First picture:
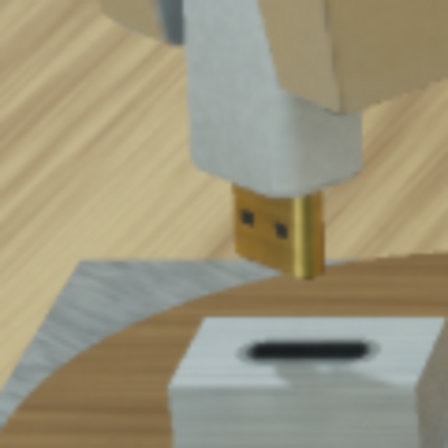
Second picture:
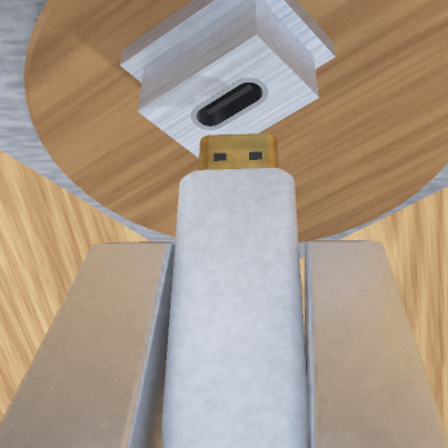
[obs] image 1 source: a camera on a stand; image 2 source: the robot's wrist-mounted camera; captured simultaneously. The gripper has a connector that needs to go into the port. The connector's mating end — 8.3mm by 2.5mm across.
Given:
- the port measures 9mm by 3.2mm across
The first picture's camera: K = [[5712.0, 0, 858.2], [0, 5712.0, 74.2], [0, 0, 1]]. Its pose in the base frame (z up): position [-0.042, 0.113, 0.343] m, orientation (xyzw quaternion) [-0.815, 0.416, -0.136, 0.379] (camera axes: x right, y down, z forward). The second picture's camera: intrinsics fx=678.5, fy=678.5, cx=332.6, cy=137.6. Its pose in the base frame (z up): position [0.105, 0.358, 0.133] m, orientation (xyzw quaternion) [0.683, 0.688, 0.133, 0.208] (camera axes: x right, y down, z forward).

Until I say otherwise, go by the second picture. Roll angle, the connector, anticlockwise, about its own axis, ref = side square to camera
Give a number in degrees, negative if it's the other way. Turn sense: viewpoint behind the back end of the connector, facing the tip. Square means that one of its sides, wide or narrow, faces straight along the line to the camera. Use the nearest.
3
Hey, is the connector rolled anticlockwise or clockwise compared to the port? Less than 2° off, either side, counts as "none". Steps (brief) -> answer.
Across its tip, its midline runs from [200, 141] to [276, 139]
Matched to the port, that would run from [209, 155] to [268, 123]
So it's rolled about 37° clockwise
So: clockwise
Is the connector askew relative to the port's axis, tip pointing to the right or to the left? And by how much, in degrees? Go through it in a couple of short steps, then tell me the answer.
Tip at [238, 140]
30 mm back along its center line: [237, 425]
If it were straight, that would be at [241, 415]
The difference has a component of 3.8 px to the left
At about 12.92 px/mm, that's 3.8 / 12.92 = 0.3 mm
Its back end leans asin(0.3 / 30) = 1° that way, so its tip points to the right
So: 1° right
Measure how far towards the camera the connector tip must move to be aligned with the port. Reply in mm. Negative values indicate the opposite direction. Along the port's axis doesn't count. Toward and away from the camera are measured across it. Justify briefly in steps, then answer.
The second picture: tip at [238, 140], port at [229, 104]
The first picture: tip at [279, 264], port at [308, 351]
Let g be the gap along the axis, d the offset away from the second picture's camera, and s the offset to the right in the second picture
s ≈ 1.0 mm
In the second picture it looks 3.8 mm out along the axis: 0.67 g + 0.74 d - 0.01 s = 3.8
In the first picture it looks -1.4 mm across the axis (right is positive): 0.81 d - 0.59 s = -1.4
Solving: g = 6.8 mm, d = -1.0 mm
So: -1.0
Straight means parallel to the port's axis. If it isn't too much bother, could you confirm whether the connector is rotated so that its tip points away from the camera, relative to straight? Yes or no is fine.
No
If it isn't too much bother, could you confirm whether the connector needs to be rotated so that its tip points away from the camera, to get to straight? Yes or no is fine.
Yes
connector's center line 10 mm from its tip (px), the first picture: [275, 129]
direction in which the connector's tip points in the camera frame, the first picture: [0.00, 0.94, 0.33]
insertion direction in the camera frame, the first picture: [0.05, 0.93, 0.37]
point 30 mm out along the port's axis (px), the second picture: [228, 342]
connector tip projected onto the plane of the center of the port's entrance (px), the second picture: [238, 98]
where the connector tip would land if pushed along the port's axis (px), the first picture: [288, 352]
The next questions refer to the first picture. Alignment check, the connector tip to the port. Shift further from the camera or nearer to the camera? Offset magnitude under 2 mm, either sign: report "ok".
ok
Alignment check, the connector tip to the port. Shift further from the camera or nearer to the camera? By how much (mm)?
0.3 mm nearer
